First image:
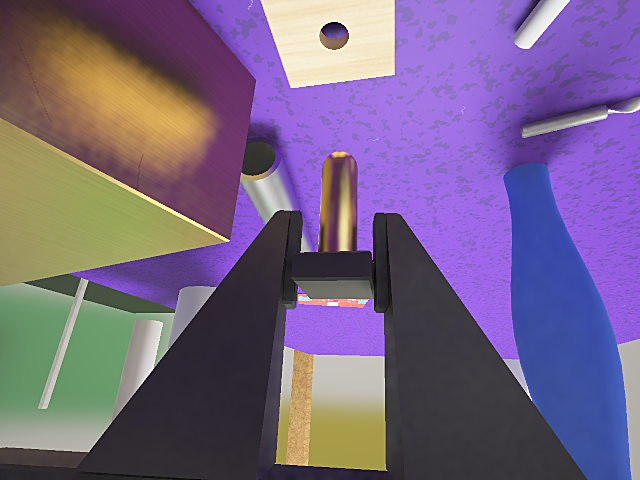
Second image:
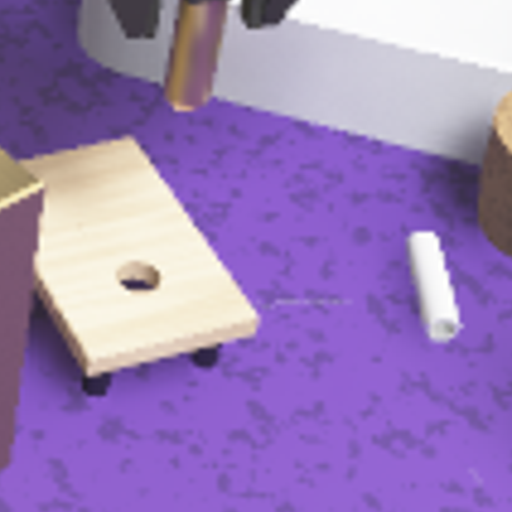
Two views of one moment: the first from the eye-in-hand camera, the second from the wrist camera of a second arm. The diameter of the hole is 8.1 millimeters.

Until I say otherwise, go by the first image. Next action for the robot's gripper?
Shift the held cylinder 3 mm left. Then slide it straight in.

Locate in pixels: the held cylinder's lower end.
[340, 155]

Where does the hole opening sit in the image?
[334, 36]

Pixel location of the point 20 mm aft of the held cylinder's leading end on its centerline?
[338, 235]

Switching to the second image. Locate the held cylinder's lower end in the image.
[184, 105]

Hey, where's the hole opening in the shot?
[138, 277]

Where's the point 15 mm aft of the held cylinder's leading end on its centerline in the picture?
[198, 31]

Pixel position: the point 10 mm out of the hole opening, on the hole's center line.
[145, 236]

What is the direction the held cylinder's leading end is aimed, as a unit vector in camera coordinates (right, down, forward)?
[-0.03, 0.73, 0.68]

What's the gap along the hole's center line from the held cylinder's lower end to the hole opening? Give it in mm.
39 mm

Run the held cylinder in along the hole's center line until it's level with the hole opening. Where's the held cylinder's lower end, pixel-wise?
[152, 276]

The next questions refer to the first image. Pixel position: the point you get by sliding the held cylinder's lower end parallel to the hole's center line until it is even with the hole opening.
[343, 36]

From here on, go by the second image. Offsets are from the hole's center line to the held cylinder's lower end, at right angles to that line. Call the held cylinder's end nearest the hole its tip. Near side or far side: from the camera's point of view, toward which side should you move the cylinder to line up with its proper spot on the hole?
Near side

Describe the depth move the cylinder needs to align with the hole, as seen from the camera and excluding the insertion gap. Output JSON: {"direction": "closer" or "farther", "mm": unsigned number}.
{"direction": "closer", "mm": 1}
